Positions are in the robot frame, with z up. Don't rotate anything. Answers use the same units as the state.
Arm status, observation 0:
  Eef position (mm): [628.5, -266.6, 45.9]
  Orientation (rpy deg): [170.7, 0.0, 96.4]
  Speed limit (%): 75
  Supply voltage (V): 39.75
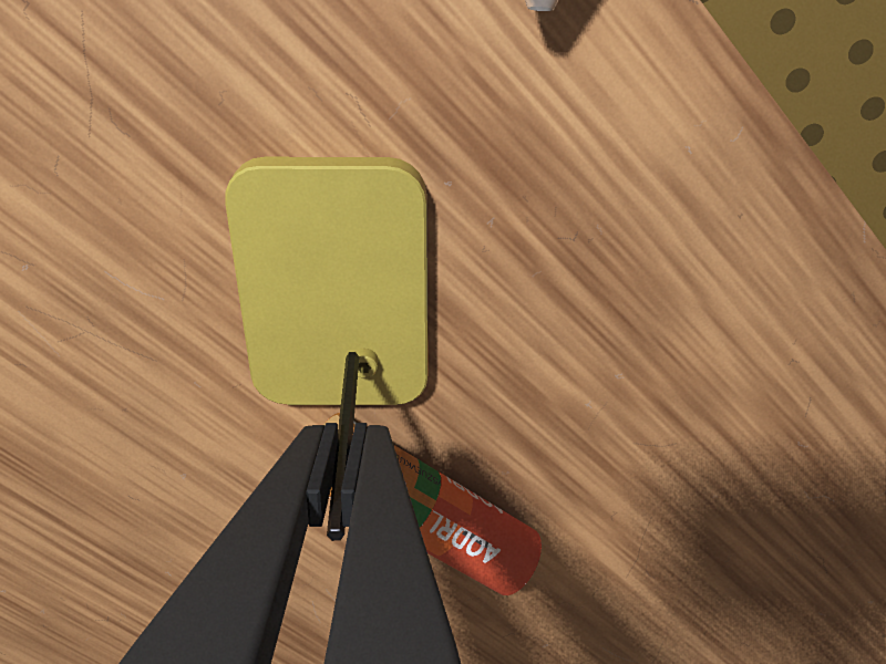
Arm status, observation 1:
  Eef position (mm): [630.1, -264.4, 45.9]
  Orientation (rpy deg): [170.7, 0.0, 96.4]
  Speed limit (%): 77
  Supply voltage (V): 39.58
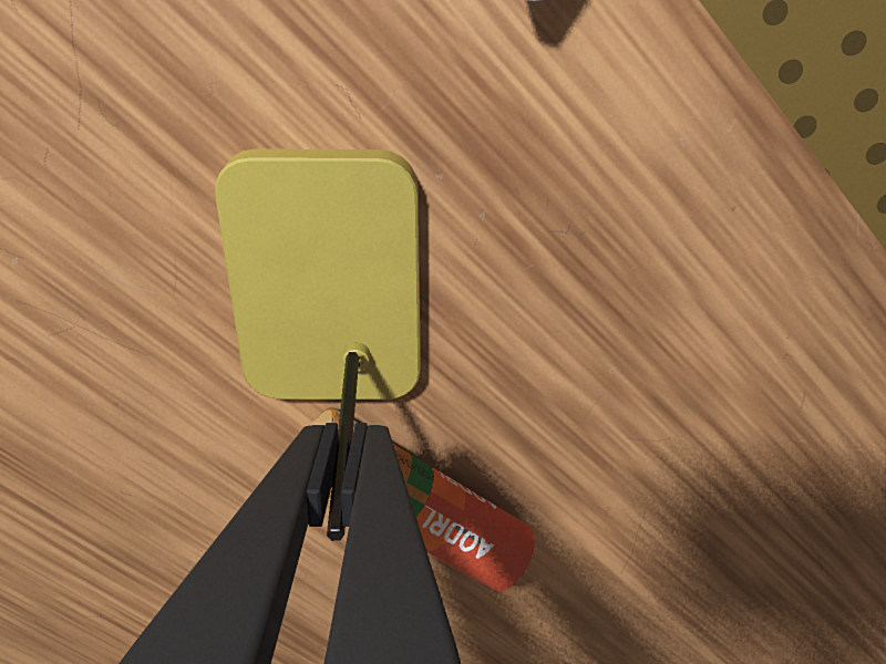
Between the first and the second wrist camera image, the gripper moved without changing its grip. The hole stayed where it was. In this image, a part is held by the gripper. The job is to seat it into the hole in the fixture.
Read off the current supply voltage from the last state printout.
39.58 V

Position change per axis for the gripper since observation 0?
[1.6, 2.2, 0.0]

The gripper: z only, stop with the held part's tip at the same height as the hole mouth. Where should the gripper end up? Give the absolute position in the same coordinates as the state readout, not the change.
[630.1, -264.4, 42.2]
